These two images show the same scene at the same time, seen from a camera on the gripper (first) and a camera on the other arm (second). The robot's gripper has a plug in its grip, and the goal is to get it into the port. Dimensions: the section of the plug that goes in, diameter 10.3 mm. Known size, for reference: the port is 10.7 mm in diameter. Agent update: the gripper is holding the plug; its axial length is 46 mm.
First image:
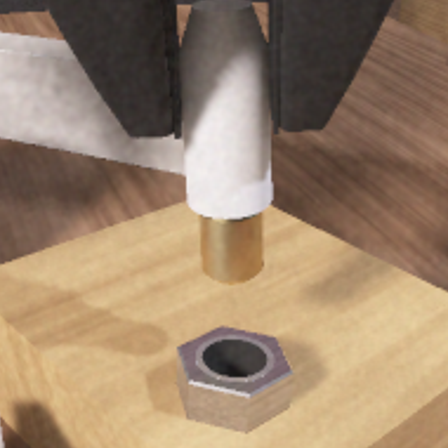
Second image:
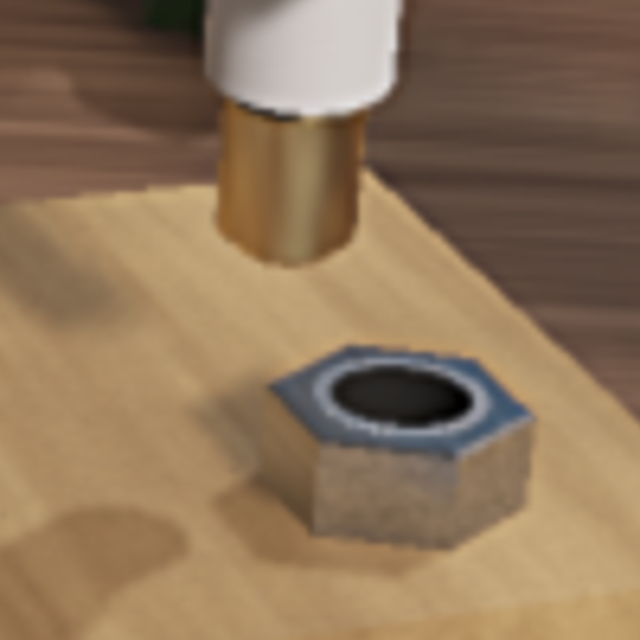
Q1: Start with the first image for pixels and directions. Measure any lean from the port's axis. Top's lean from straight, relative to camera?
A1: 2° toward the camera.
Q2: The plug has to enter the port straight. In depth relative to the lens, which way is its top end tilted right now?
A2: Toward the lens
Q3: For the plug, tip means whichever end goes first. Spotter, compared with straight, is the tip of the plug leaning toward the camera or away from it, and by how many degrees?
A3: Away from the camera, 2°
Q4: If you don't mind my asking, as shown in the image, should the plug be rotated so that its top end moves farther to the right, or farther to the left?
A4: Its top end should move 5° farther to the right.
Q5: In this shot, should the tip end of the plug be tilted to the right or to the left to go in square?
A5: It should be tilted to the left.
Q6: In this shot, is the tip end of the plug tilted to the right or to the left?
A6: It's tilted to the right.
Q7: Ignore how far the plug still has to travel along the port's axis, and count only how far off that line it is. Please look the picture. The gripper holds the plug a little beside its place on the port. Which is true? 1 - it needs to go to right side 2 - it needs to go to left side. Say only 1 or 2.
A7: 1
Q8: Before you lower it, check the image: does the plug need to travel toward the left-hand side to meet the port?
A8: No
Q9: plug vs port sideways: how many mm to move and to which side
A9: 1 mm, right
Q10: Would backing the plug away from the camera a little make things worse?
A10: Yes
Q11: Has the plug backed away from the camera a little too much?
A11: Yes
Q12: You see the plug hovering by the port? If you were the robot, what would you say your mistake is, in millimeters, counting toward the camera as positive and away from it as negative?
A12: -10 mm
